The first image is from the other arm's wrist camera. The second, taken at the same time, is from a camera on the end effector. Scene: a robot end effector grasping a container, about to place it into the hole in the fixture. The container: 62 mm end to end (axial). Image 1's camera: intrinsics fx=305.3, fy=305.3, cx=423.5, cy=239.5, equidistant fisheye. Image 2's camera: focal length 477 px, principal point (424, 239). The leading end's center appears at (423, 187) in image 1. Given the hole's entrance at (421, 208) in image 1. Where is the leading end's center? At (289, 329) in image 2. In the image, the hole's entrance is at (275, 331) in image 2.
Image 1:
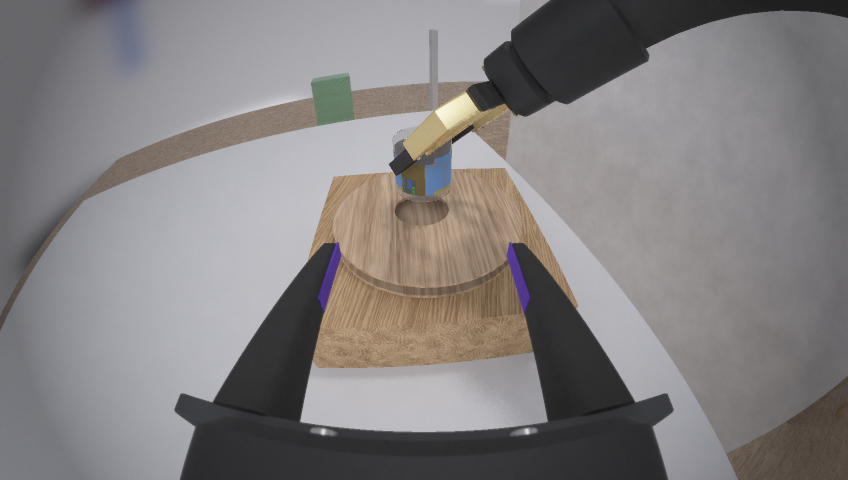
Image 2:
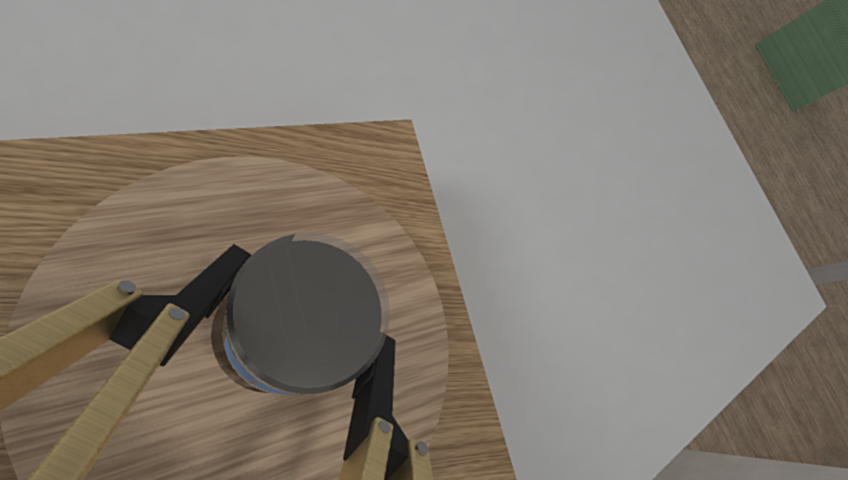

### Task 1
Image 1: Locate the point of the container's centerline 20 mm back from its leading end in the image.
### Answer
(423, 171)

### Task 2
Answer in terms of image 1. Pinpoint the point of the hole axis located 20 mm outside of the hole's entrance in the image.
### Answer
(421, 193)

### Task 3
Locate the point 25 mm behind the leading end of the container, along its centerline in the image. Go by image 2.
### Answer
(298, 322)

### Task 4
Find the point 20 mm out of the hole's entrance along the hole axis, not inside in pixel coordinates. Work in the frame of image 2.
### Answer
(281, 326)

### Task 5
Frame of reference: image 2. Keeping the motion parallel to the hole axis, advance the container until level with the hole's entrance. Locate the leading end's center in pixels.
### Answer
(282, 335)

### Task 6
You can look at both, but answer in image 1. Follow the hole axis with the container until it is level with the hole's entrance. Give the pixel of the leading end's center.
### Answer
(424, 207)

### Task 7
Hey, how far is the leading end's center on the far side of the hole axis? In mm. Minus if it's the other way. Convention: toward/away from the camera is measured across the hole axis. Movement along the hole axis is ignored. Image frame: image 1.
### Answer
3

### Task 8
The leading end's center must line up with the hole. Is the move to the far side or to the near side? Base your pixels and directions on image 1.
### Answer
near side

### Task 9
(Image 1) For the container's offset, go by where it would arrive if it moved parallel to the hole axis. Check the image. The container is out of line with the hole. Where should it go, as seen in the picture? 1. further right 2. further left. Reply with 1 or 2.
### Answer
2

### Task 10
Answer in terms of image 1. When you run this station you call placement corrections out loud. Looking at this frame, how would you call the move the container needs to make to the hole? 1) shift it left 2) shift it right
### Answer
1
